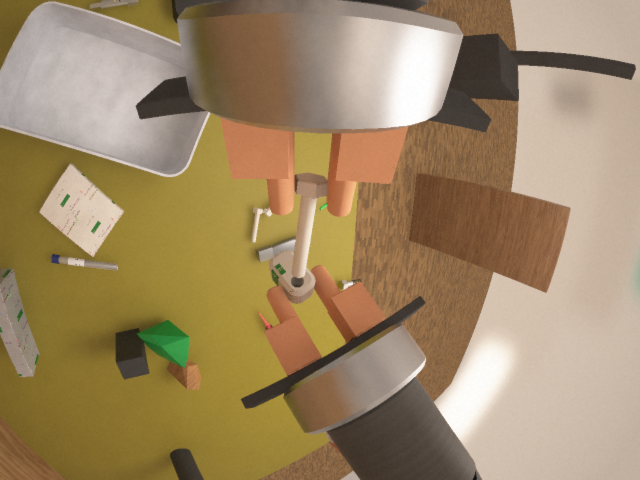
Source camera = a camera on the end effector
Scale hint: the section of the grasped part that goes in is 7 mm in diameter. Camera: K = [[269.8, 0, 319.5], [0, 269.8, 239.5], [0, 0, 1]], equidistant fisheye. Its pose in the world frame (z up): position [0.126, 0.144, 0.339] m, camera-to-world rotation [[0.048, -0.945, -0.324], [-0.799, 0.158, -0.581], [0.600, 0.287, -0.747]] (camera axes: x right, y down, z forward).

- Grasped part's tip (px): x=298, y=274
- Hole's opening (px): x=297, y=281
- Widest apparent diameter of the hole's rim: 13 px
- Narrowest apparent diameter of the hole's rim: 12 px
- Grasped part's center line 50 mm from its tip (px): x=311, y=181
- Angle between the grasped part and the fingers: 22°
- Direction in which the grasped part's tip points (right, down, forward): [-0.15, 0.85, 0.51]
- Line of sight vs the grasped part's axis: 52°
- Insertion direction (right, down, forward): [-0.10, 0.50, 0.86]
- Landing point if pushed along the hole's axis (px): x=297, y=282

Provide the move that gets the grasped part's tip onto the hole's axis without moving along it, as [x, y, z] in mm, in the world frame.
[0.6, -0.4, -0.6]

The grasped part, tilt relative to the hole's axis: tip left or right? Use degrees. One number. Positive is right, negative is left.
-3

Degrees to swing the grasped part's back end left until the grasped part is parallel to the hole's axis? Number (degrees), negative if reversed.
3

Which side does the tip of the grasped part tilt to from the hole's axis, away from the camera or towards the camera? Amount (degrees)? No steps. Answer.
Towards, 29°

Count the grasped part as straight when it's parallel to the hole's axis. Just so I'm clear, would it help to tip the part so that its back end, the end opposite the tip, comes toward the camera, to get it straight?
Yes

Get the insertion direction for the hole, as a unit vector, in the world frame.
[-0.75, -0.34, -0.56]

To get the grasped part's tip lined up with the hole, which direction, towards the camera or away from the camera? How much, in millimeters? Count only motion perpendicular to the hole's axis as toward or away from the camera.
Away, 1 mm

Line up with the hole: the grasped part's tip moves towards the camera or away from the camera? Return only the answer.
Away

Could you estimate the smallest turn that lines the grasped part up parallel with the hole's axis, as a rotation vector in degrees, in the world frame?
[-3, -22, 18]
